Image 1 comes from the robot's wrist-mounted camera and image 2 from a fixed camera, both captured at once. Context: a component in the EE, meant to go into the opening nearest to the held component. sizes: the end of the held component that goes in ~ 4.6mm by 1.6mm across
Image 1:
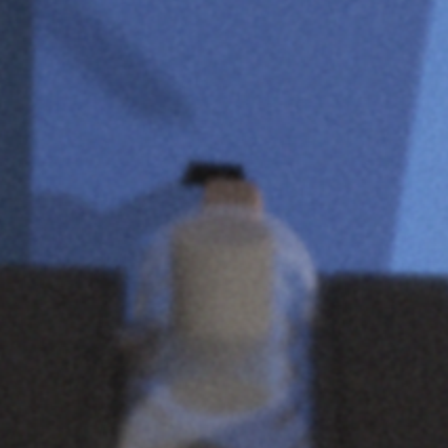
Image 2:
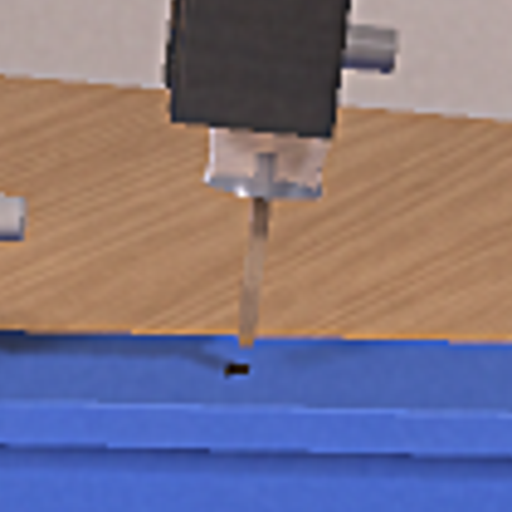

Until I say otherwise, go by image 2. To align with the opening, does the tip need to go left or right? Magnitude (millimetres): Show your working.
Tip at (244, 343), opening at (237, 369)
Gap along the axis ≈ 2.8 mm
Pushed straight in, it lands at (244, 372)
Its miss has a component of 6.8 px right
Scale that way ≈ 10.28 px/mm
Offset = 6.8 / 10.28 = 0.7 mm
Answer: Left, 0.7 mm

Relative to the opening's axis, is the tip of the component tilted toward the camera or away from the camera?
Toward

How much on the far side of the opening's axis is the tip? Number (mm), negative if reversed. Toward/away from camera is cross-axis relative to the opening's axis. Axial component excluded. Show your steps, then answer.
Image 2: tip at (244, 343), opening at (237, 369)
Image 1: tip at (232, 187), opening at (215, 175)
Let g be the gap along the axis, d the offset away from image 2's camera, and s the offset to the right in image 2
s ≈ 0.7 mm
In image 2 it looks 2.5 mm out along the axis: 0.97 g + 0.24 d = 2.5
In image 1 it looks 1.3 mm across the axis (right is positive): -1.0 d + 0.03 s = 1.3
Solving: g = 2.9 mm, d = -1.3 mm
Answer: -1.3

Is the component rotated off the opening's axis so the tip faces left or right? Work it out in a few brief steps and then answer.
Tip at (244, 343)
10 mm back along its center line: (256, 241)
If it were straight, that would be at (246, 241)
The difference has a component of 10.2 px right
At about 10.4 px/mm, that's 10.2 / 10.4 = 1.0 mm
Its back end leans asin(1.0 / 10) = 6° that way, so its tip points left
Answer: Left
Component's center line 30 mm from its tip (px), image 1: (220, 402)
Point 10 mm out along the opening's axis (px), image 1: (213, 245)
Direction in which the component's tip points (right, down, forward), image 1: [0.00, -0.46, 0.89]
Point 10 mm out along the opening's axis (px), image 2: (239, 267)
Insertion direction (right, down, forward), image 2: [-0.01, 0.95, 0.31]
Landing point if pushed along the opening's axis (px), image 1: (232, 168)

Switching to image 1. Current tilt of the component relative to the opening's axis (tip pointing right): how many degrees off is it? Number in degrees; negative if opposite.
1

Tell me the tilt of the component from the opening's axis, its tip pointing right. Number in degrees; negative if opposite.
1

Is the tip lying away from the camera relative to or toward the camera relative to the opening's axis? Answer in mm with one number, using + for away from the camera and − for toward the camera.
-0.6

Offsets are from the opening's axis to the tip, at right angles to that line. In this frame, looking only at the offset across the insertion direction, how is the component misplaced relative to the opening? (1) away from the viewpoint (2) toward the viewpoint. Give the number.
2

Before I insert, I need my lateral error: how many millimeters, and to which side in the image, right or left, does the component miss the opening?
1.3 mm, right

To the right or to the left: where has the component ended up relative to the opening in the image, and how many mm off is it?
To the right, 1.3 mm
